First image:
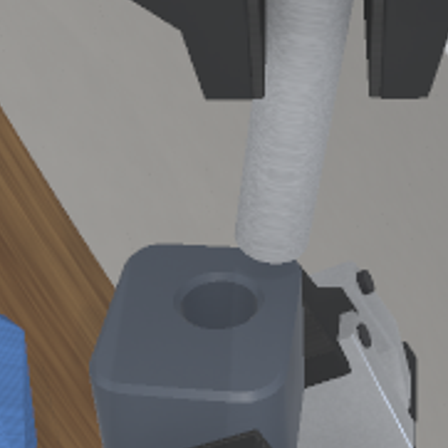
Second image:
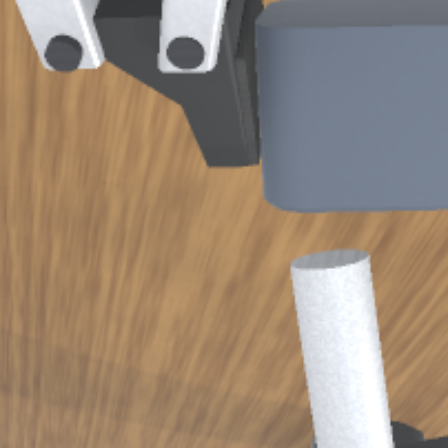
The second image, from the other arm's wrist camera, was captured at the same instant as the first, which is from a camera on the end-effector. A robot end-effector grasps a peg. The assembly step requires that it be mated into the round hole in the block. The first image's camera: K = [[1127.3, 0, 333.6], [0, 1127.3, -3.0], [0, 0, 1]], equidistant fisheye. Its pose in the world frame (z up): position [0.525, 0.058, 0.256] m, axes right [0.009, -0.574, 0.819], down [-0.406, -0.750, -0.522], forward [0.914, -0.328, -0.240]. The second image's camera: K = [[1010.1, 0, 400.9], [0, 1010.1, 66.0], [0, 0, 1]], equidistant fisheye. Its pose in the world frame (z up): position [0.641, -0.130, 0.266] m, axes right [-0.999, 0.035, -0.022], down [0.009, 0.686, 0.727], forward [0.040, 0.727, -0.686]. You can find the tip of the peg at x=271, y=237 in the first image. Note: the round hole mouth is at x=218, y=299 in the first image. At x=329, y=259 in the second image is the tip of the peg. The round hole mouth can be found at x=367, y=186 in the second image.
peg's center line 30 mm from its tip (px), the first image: x=298, y=66
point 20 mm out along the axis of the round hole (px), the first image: x=210, y=185
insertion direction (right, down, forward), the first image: [0.00, 0.91, 0.41]
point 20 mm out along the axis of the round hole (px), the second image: x=370, y=315
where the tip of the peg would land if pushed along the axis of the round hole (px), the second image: x=327, y=204
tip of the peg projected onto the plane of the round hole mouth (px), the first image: x=273, y=280
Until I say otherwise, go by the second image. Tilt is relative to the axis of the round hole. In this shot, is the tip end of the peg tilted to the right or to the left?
It's tilted to the left.
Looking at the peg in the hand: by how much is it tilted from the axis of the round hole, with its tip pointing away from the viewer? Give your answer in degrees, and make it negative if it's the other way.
+9
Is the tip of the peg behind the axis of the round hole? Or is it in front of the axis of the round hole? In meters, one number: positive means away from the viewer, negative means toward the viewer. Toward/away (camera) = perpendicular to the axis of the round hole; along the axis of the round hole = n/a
-0.0071
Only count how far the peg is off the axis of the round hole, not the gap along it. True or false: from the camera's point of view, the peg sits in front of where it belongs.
True
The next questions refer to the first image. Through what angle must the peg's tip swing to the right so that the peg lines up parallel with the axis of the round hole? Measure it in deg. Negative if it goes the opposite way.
+8
